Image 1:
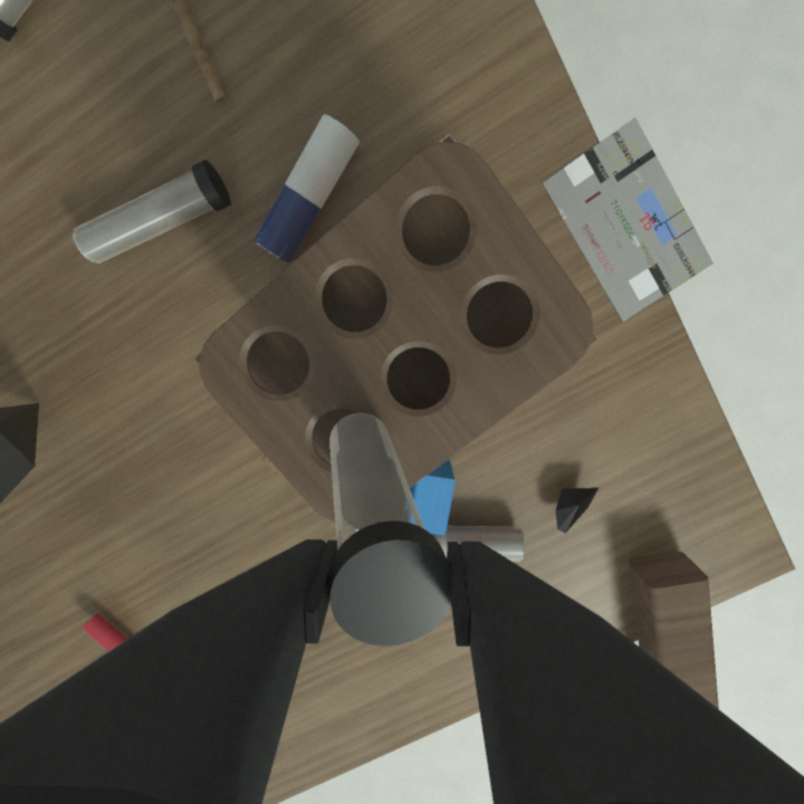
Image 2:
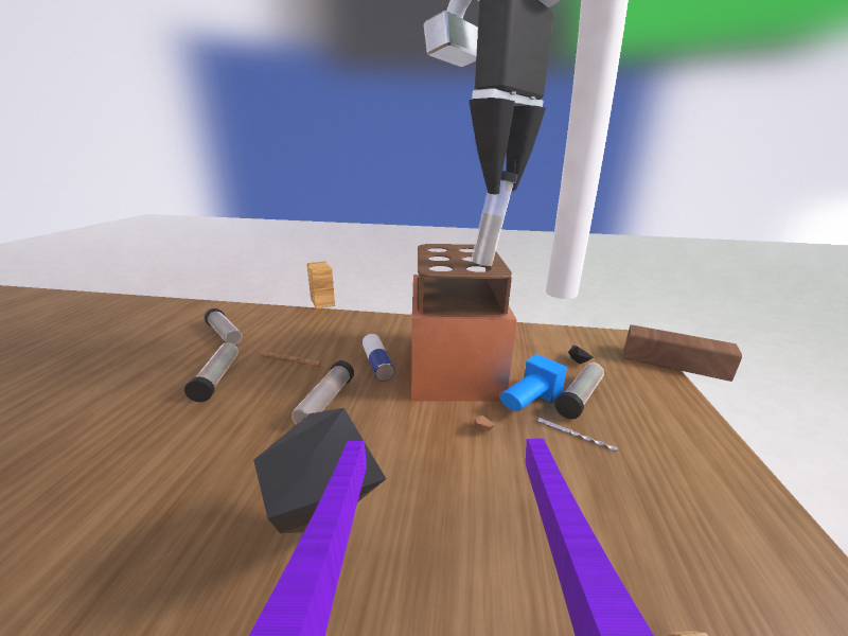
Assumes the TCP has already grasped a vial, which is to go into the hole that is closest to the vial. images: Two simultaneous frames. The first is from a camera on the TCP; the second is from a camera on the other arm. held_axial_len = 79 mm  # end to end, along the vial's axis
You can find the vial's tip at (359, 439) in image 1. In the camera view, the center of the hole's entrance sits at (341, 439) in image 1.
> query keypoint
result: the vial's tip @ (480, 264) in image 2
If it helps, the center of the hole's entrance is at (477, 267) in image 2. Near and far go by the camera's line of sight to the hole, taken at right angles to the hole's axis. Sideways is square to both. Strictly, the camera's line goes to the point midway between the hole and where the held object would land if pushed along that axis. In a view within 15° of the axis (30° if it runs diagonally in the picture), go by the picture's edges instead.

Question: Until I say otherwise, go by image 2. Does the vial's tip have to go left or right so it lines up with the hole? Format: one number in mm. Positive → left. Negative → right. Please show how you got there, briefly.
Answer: Tip at (480, 264), hole at (477, 267)
Gap along the axis ≈ 1.9 mm
Pushed straight in, it lands at (480, 266)
Its miss has a component of 2.7 px right
Scale that way ≈ 1.13 px/mm
Offset = 2.7 / 1.13 = 2.4 mm
So: 2.4

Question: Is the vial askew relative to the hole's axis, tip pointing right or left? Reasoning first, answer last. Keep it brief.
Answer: Tip at (480, 264)
50 mm back along its center line: (495, 207)
If it were straight, that would be at (485, 206)
The difference has a component of 9.8 px right
At about 1.19 px/mm, that's 9.8 / 1.19 = 8.2 mm
Its rear end leans asin(8.2 / 50) = 9° that way, so its tip points left
So: Left

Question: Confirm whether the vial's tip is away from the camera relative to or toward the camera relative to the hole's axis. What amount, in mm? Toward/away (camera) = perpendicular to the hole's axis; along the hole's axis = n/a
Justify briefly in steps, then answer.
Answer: Image 2: tip at (480, 264), hole at (477, 267)
Image 1: tip at (359, 439), hole at (341, 439)
Let g be the gap along the axis, d the offset away from image 2's camera, and s the offset to the right in image 2
s ≈ 2.4 mm
In image 2 it looks 3.4 mm out along the axis: 0.96 g + 0.28 d = 3.4
In image 1 it looks -2.4 mm out along the axis: 0.32 g - 0.78 d + 0.54 s = -2.4
Solving: g = 1.9 mm, d = 5.5 mm
So: Away, 5.5 mm

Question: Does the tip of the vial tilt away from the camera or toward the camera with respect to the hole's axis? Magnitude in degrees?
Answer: Toward, 7 degrees
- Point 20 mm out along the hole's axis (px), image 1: (332, 458)
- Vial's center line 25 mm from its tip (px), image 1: (366, 471)
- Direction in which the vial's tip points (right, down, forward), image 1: [-0.15, -0.31, 0.94]
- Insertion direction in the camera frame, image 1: [0.03, -0.23, 0.97]
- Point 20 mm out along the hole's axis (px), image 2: (479, 245)
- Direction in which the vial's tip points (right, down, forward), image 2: [-0.20, 0.93, 0.32]
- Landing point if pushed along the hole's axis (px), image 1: (359, 438)

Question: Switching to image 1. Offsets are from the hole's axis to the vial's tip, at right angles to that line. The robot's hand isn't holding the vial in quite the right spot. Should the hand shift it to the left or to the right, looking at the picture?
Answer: It should shift it to the left.

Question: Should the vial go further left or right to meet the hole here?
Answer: left

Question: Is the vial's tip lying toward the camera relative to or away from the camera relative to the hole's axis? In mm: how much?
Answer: Toward, 2.9 mm

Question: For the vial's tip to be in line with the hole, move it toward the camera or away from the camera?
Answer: Away
